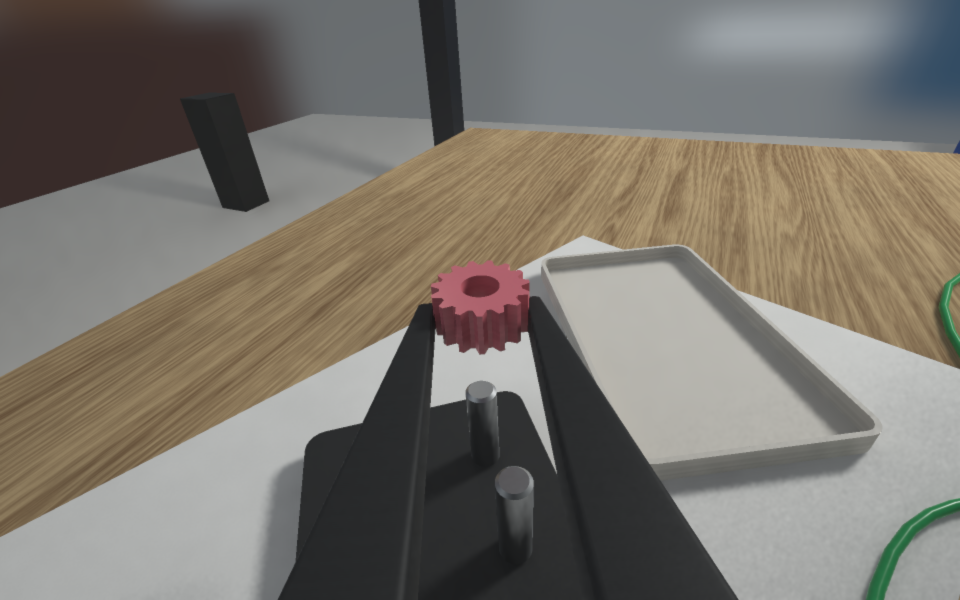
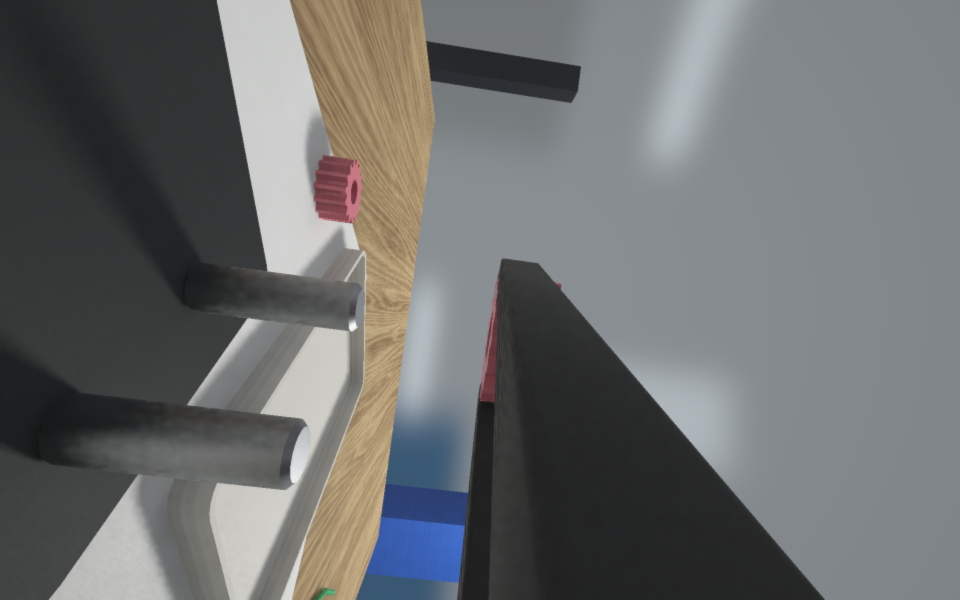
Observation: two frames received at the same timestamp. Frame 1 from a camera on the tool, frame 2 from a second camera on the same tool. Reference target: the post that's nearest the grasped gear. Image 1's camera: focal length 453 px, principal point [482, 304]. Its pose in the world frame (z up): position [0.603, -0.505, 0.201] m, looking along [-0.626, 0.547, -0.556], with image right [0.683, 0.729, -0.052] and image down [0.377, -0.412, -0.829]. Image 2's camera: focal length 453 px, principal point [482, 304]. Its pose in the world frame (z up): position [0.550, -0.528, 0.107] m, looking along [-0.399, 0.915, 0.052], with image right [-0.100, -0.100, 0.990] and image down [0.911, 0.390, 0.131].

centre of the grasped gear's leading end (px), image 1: [482, 322]
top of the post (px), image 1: [480, 389]
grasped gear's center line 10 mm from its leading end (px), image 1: [480, 297]
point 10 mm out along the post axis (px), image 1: [479, 368]
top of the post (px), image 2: [360, 308]
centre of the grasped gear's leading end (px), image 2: [489, 336]
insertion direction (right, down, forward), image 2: [-0.99, -0.13, -0.05]
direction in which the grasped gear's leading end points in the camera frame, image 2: [-0.99, -0.15, -0.02]
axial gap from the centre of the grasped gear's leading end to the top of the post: 30.7 mm
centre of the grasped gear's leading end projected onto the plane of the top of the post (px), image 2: [358, 319]
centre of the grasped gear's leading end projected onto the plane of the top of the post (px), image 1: [486, 391]
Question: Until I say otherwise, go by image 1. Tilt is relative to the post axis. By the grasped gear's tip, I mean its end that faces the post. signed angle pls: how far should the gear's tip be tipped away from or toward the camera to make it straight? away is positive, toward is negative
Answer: -2°
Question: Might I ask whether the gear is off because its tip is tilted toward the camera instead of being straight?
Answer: No
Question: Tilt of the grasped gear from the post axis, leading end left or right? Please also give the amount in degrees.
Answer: 0°
